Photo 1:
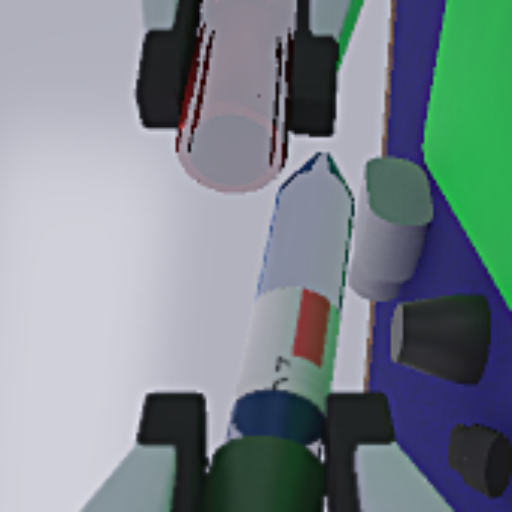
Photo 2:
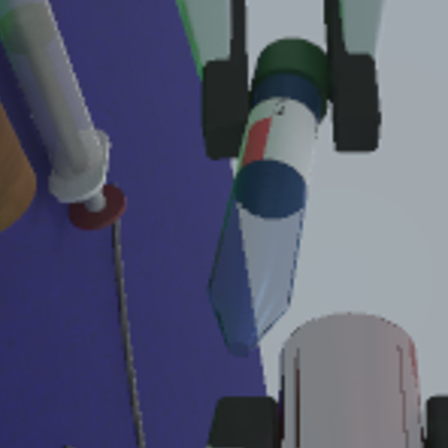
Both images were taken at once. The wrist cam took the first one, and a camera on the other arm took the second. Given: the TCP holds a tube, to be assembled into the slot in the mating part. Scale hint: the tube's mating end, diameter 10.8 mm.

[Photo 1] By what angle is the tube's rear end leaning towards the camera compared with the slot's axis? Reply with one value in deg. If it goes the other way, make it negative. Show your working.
If it were straight, the tube would be seen about 36° from end-on
It's seen about 38° from end-on
Its rear end leans 38 - 36 = 2° farther from the camera, so its tip points closer to the camera
Answer: -2
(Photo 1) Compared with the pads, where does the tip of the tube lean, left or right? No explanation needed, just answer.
right
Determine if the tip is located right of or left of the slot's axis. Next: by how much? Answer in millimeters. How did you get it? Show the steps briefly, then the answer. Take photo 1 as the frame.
Tip at (323, 159), slot at (231, 150)
Gap along the axis ≈ 1.4 mm
Pushed straight in, it lands at (323, 153)
Its miss has a component of 91.6 px right
Scale that way ≈ 6.93 px/mm
Offset = 91.6 / 6.93 = 13.2 mm
Answer: 13.2 mm right
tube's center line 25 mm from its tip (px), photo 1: (302, 281)
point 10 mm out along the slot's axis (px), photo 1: (225, 193)
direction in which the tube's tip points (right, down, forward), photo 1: [0.14, -0.72, 0.68]
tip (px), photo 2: (238, 349)
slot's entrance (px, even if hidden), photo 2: (348, 357)
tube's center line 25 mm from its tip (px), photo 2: (264, 218)
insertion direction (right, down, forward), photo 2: [0.02, 0.70, -0.71]
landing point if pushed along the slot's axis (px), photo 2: (237, 358)
